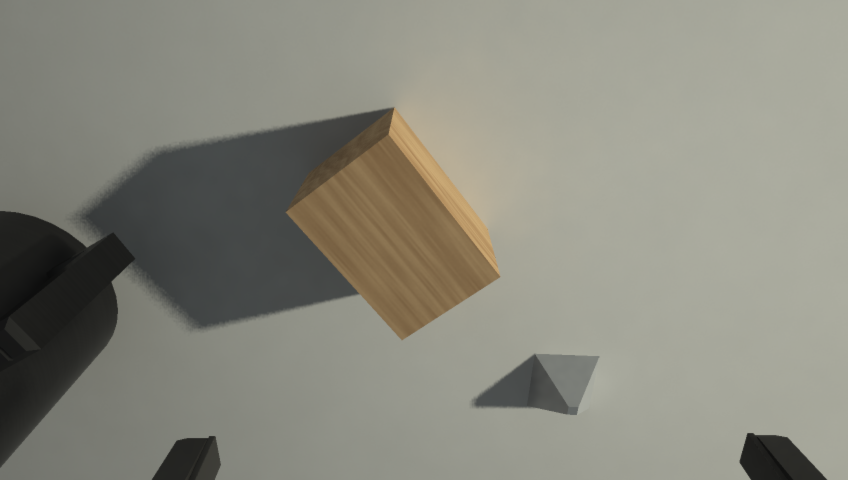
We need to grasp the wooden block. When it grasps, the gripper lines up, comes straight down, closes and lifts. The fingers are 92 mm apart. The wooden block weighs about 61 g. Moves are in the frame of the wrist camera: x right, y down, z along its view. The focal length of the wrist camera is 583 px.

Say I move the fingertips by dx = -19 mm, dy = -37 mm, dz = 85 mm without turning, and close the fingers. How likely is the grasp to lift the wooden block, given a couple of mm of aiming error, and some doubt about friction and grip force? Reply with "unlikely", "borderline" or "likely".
borderline

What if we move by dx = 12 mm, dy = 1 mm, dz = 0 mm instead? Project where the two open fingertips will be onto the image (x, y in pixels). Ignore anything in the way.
[285, 455] and [808, 452]

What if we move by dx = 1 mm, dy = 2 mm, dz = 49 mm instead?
[290, 390] and [645, 389]

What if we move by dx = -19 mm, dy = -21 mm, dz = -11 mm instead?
[73, 338] and [658, 335]

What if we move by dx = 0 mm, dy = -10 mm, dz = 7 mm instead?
[232, 380] and [721, 377]

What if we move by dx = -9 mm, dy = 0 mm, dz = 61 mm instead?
[263, 371] and [591, 369]
